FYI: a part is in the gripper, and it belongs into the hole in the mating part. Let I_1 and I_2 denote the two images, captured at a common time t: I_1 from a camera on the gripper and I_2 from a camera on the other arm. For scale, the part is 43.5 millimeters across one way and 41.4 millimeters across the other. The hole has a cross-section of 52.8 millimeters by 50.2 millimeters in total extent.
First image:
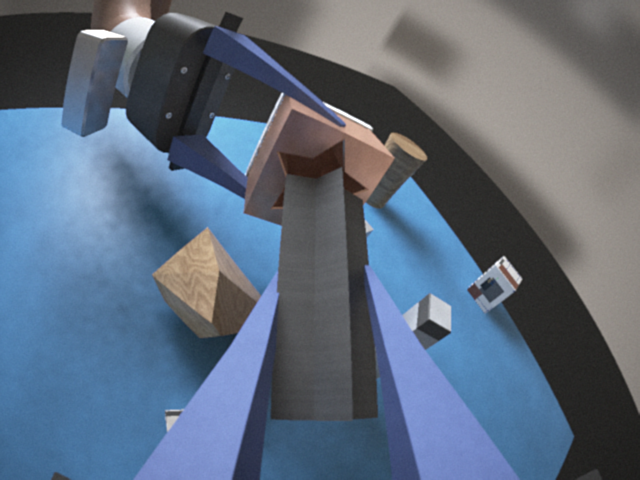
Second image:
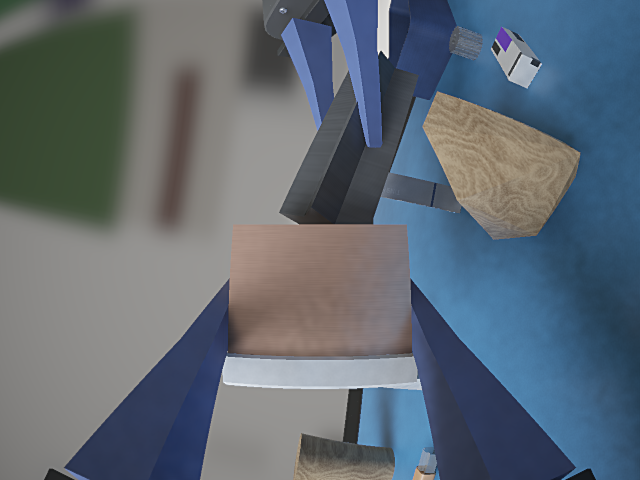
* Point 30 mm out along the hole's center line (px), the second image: [319, 183]
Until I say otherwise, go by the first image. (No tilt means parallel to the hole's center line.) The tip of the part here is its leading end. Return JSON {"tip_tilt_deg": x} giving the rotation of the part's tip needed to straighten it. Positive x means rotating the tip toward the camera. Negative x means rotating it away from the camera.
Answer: {"tip_tilt_deg": -18}
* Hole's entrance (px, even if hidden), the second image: [319, 244]
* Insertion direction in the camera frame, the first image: [-0.14, -0.61, 0.78]
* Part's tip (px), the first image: [320, 195]
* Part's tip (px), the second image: [324, 229]
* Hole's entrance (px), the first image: [317, 184]
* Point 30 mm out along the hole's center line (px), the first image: [326, 215]
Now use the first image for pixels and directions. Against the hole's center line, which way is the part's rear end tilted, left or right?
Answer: Left
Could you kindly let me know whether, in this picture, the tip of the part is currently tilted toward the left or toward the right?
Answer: The tip is tilted toward the right.
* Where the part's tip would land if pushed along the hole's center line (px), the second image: [324, 244]
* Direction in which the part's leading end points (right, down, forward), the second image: [-0.36, 0.89, -0.27]
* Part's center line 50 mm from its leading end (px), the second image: [357, 146]
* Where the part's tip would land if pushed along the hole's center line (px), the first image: [318, 188]
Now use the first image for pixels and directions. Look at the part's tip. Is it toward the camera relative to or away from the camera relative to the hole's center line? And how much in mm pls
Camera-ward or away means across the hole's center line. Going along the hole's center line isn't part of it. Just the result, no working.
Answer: Away, 2.4 mm
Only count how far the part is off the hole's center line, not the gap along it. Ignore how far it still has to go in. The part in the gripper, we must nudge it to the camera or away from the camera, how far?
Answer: To the camera, 2.4 mm.
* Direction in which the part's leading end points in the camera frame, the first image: [0.00, -0.85, 0.53]
